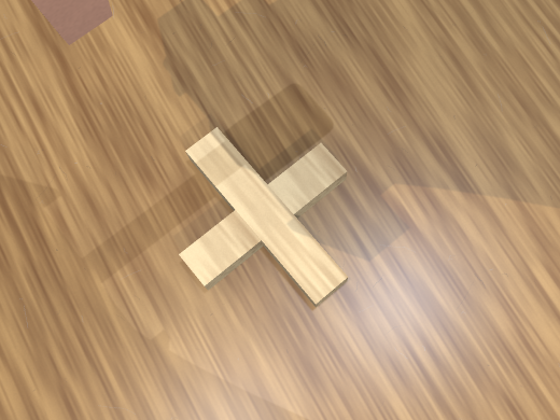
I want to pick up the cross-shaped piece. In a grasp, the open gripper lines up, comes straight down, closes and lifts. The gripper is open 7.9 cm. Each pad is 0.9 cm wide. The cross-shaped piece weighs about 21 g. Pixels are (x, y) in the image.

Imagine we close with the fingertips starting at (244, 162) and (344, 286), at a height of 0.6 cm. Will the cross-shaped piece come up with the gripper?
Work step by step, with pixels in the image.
Way in: a finger hits the cross-shaped piece at (239, 152).
Answer: No
